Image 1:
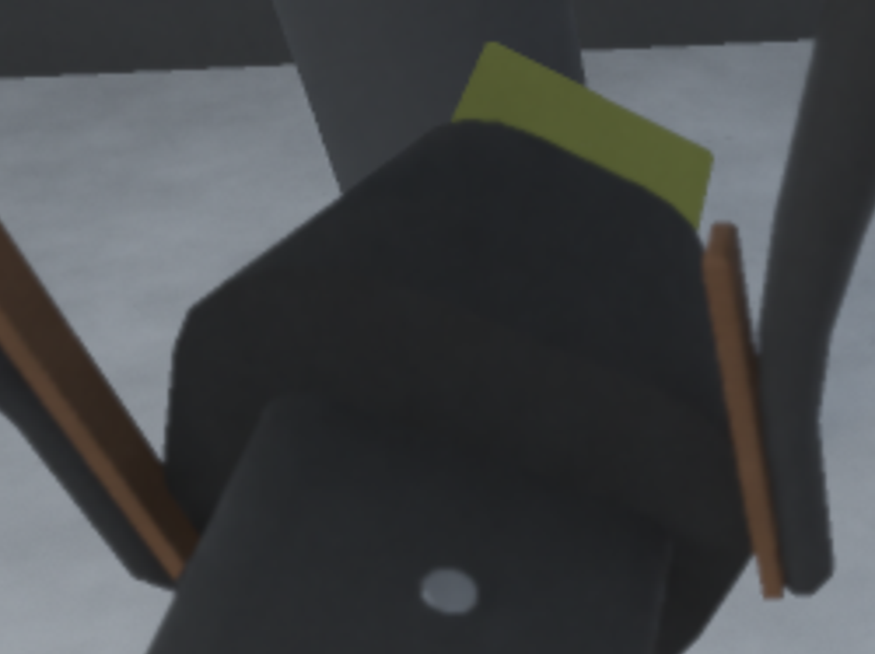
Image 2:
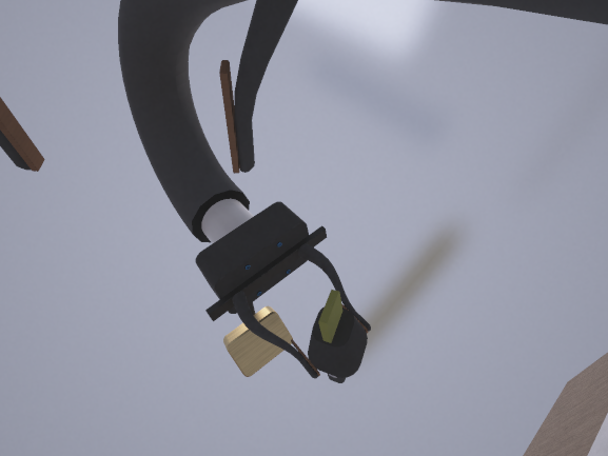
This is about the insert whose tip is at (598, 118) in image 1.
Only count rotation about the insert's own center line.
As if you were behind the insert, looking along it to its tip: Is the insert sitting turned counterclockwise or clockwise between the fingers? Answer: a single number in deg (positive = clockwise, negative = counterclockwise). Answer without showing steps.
29
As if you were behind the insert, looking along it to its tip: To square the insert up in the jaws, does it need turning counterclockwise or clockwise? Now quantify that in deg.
counterclockwise, 29°
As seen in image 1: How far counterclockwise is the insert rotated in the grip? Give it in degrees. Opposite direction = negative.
-29
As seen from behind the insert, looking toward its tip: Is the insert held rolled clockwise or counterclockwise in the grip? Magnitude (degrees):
clockwise, 29°
